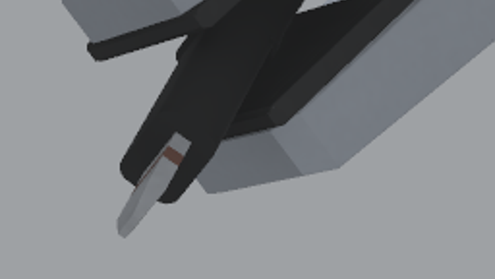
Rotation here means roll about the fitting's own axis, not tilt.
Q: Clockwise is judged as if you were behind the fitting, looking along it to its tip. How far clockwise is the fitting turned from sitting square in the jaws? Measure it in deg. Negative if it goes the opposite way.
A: 19
